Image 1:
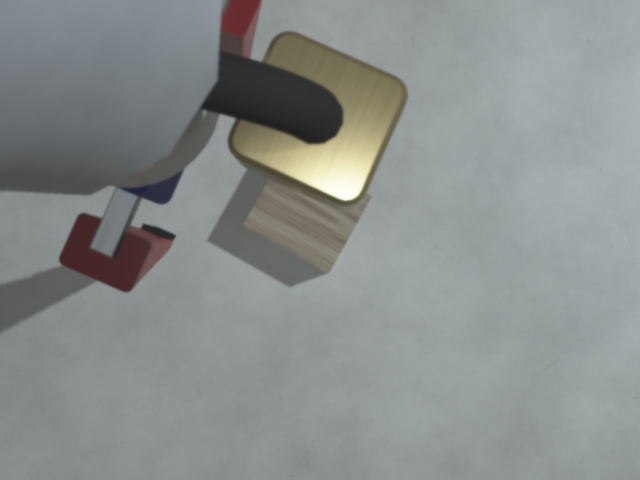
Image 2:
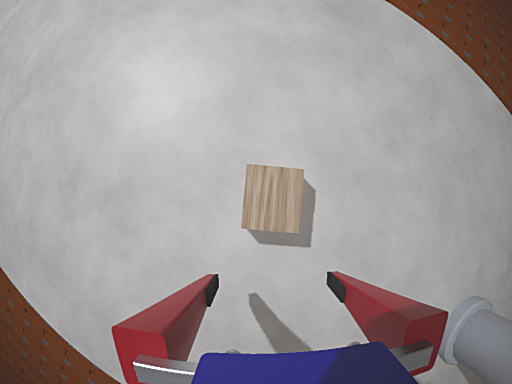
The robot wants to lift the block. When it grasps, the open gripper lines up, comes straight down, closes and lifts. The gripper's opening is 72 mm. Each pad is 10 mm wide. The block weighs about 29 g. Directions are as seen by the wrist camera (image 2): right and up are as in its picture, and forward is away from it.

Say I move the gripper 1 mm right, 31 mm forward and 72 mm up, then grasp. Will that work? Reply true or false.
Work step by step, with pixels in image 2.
Open fingertips: (225, 173) and (318, 173)
Their height above the table: 15 mm
Way in: clear.
The fingers overlap it by 9 mm from their tips.
Width at the pads: 42 mm
Once gripped, the pads press on it head-on.
Weight: about 29 g
Center of mass: (271, 198), 20 mm horizontally from the middle of where it's gripped
The pads can hold that.
Answer: true

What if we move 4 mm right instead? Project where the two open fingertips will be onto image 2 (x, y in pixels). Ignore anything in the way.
(224, 280) and (331, 277)
